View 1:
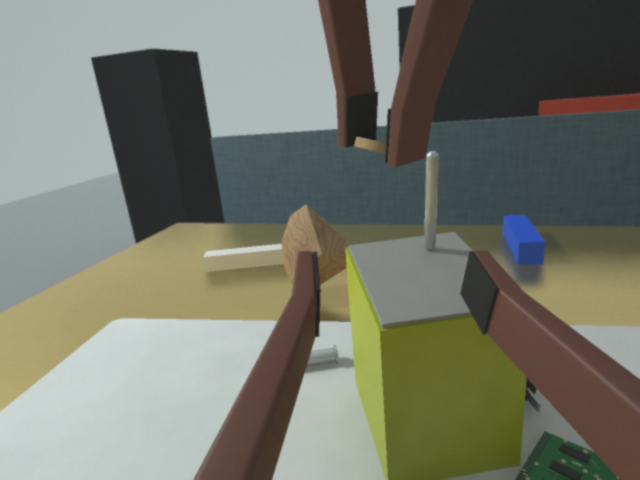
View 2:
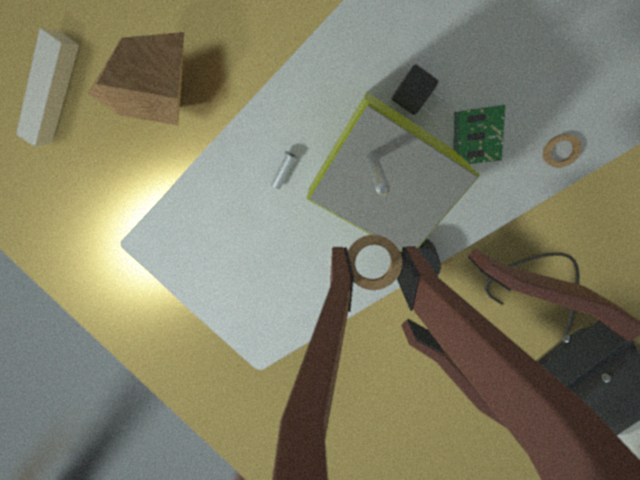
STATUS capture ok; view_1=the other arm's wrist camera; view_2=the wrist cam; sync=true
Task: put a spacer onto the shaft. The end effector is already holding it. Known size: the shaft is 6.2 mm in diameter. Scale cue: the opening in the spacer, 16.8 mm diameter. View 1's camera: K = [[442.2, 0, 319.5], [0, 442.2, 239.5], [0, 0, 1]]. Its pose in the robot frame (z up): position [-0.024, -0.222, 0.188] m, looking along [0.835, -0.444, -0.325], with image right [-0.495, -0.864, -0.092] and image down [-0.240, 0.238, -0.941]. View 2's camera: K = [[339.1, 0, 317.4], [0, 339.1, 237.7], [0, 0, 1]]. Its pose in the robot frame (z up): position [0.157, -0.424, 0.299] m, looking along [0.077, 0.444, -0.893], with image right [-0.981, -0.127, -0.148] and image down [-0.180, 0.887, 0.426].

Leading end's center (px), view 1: (381, 152)
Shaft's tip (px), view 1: (432, 151)
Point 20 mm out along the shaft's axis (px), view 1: (434, 111)
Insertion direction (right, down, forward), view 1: [0.08, 0.90, 0.43]
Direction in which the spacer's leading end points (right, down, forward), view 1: [-0.23, 0.95, 0.22]
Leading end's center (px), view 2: (372, 261)
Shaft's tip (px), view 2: (383, 190)
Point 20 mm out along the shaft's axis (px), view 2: (389, 208)
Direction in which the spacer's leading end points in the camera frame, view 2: [0.03, -0.13, 0.99]
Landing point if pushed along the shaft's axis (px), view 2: (371, 254)
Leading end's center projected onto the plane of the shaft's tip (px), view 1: (381, 166)
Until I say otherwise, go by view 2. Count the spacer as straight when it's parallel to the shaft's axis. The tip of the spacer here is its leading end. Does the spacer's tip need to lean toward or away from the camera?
It needs to lean toward the camera.
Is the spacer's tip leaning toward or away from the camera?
It's leaning away from the camera.
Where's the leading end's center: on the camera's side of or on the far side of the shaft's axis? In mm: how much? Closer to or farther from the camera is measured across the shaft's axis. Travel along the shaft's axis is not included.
Far side, 31 mm
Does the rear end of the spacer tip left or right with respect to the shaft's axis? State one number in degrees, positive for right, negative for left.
7
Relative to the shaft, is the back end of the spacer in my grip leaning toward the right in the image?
Yes
